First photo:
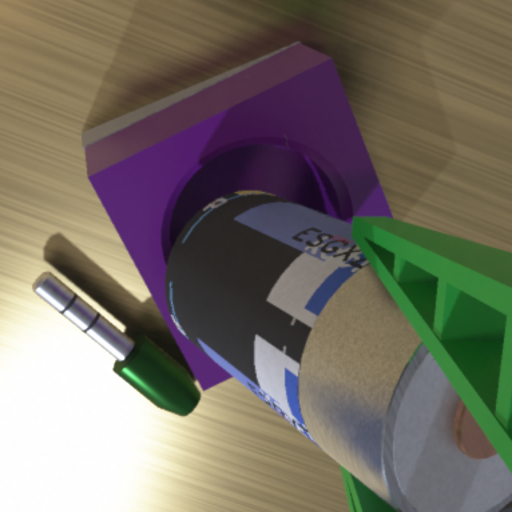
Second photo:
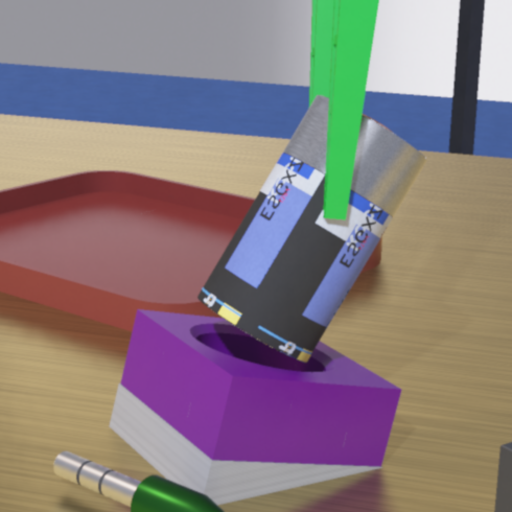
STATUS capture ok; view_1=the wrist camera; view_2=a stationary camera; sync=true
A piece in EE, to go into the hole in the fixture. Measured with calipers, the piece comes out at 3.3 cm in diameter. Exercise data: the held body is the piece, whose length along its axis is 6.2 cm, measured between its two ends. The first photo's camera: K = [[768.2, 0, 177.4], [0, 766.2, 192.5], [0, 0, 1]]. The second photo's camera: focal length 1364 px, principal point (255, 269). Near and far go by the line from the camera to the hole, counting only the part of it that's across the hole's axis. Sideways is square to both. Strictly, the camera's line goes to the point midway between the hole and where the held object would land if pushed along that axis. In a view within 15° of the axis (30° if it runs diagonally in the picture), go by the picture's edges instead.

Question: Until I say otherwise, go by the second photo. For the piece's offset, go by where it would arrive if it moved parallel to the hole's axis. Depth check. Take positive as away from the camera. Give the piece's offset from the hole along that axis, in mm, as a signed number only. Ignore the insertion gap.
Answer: -6.8
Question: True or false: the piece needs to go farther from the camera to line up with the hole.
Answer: True
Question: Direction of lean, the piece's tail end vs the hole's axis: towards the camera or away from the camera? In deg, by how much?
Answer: away, 8 deg
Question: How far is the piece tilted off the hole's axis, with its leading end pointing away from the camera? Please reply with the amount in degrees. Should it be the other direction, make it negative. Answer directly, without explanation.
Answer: -8
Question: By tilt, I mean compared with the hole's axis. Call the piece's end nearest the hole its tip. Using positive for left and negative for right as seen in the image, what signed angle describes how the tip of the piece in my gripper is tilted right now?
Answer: 17°
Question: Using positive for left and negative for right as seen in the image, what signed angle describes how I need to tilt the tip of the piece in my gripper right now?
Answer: -17°
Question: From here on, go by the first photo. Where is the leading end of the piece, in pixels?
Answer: (239, 272)
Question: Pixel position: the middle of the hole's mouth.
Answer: (258, 232)
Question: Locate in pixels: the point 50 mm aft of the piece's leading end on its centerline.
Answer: (423, 377)
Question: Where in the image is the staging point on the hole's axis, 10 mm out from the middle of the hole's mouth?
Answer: (271, 251)
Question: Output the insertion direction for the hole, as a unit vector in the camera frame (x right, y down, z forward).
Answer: [-0.14, -0.32, 0.94]
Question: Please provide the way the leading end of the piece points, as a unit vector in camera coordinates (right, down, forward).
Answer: [-0.44, -0.20, 0.88]
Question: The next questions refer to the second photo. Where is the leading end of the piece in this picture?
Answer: (251, 330)
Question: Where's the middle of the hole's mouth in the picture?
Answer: (262, 346)
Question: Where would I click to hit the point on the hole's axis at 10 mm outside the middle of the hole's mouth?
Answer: (271, 310)
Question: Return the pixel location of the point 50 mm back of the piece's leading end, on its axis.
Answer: (350, 163)
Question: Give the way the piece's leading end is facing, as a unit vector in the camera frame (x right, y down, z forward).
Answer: [-0.51, 0.86, 0.04]
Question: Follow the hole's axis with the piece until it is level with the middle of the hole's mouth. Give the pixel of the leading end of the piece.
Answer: (246, 349)
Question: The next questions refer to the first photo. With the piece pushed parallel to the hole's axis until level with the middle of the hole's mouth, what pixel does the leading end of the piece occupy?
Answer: (234, 261)
